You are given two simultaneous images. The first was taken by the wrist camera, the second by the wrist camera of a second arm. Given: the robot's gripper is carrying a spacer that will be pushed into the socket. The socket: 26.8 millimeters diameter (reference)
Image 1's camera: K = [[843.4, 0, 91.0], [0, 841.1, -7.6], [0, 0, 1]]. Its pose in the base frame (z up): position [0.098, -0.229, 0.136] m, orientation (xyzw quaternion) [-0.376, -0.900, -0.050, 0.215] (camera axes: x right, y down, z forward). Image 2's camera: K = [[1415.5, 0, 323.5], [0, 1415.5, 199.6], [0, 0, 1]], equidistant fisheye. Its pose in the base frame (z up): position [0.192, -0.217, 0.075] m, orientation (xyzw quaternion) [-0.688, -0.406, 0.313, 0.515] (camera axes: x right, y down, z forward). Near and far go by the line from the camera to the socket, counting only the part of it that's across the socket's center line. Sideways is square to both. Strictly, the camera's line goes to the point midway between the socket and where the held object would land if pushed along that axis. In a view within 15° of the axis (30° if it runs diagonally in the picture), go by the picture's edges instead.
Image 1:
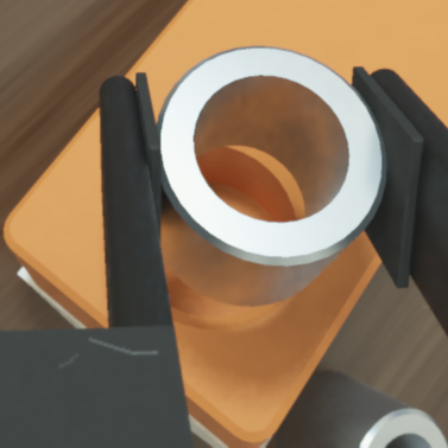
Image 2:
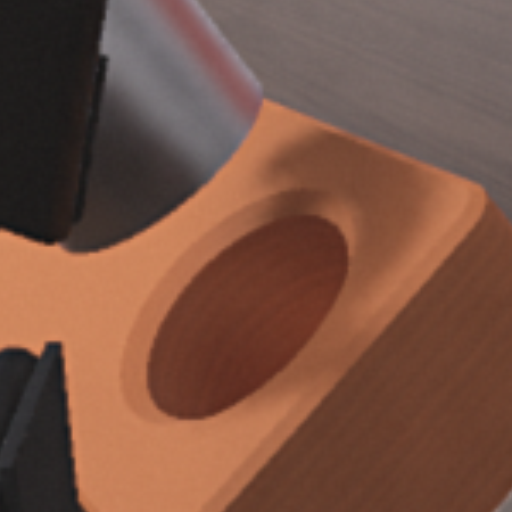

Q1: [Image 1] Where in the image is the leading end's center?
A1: [240, 206]
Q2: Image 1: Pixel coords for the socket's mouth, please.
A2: [209, 222]
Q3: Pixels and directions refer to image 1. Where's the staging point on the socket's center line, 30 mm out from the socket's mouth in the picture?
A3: [212, 152]
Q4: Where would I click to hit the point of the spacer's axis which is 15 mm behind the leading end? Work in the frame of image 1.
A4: [258, 169]
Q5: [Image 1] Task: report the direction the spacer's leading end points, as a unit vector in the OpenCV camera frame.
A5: [0.01, 0.51, 0.86]
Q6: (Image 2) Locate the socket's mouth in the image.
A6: [232, 302]
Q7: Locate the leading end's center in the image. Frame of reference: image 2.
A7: [156, 161]
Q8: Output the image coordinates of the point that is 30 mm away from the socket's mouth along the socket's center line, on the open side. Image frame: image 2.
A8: [37, 109]
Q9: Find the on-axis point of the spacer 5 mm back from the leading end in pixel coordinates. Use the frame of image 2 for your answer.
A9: [126, 124]
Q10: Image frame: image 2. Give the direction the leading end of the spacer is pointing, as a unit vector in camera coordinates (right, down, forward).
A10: [0.55, 0.71, 0.45]
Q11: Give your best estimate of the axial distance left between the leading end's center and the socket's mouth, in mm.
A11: 17.2 mm
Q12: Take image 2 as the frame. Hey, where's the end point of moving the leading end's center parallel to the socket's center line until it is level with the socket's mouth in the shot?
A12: [262, 268]
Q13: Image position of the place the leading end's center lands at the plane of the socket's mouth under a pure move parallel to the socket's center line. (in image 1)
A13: [235, 241]
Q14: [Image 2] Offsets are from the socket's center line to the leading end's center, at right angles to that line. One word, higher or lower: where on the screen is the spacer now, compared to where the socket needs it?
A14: higher
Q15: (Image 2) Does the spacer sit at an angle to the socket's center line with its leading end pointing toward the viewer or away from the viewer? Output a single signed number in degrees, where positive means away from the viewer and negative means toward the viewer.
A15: -3
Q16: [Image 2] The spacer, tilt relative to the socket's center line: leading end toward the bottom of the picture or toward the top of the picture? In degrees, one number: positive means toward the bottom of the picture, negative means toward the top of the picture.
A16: 5
